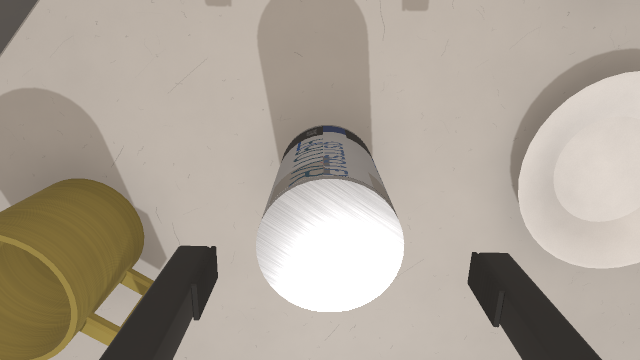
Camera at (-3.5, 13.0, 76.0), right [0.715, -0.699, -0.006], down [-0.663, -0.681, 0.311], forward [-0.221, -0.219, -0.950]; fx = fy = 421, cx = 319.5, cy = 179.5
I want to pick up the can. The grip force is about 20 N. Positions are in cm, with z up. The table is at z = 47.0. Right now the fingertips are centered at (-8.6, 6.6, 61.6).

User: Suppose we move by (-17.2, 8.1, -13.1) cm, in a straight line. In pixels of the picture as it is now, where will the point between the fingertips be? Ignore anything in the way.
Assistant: (86, 249)

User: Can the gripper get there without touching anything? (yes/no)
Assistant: no

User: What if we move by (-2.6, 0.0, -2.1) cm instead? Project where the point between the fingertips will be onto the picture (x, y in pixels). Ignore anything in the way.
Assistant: (298, 277)

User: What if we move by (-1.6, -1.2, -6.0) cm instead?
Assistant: (332, 240)
